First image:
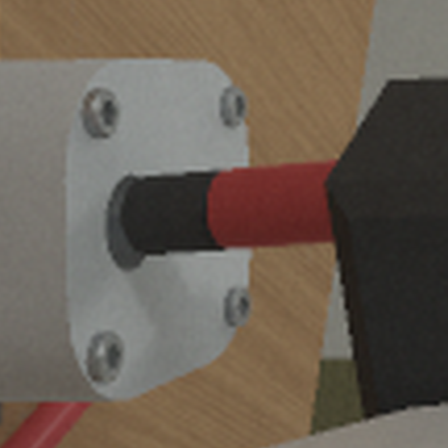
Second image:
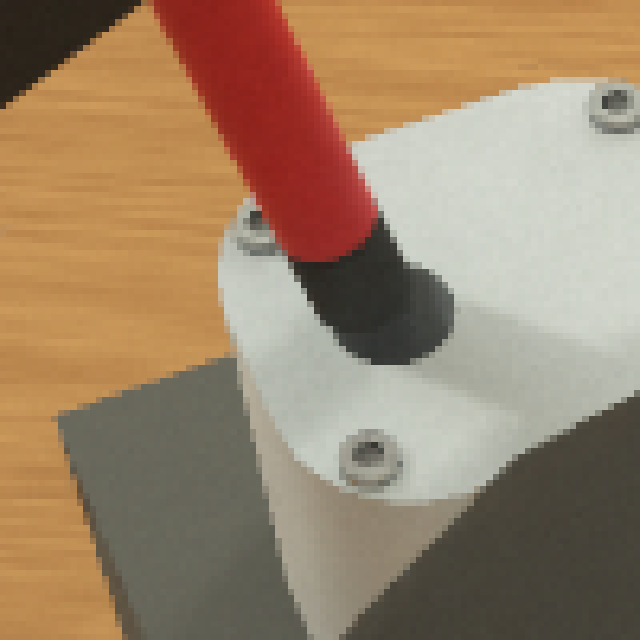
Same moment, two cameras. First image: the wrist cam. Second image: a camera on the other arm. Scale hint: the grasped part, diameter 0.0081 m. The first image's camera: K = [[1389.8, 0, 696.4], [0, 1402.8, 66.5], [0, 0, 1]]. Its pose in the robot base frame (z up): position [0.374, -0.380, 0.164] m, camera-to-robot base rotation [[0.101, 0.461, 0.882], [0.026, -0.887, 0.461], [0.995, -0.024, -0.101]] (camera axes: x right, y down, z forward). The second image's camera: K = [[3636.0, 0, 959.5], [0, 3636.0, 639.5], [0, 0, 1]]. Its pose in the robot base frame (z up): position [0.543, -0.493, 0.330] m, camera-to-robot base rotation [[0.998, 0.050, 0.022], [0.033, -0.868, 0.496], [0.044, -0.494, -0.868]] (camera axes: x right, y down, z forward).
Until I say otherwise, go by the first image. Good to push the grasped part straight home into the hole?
Not yet. Tilt the grasped part's tail end 3° down in the image and 11° farther from the camera, pivoting on its leading end. Move the grasped part 1 mm down in the image and 2 mm farther from the camera. Then push it straight in.
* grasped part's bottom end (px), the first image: (140,216)
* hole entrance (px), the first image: (130,222)
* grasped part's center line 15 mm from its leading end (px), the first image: (267,206)
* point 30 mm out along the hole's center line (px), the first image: (410,219)
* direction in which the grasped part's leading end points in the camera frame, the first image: [-0.96, 0.09, 0.27]
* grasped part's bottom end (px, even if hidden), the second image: (366,298)
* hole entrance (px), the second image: (393,313)
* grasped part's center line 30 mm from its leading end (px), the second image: (245,63)
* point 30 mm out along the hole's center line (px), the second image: (354,75)
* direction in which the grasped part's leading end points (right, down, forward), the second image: [0.15, 0.48, 0.87]
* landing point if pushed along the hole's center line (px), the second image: (368,313)
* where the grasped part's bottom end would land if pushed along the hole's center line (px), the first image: (121,216)
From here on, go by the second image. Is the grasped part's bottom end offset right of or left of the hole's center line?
left
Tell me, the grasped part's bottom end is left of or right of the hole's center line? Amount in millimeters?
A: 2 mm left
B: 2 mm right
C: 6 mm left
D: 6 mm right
A
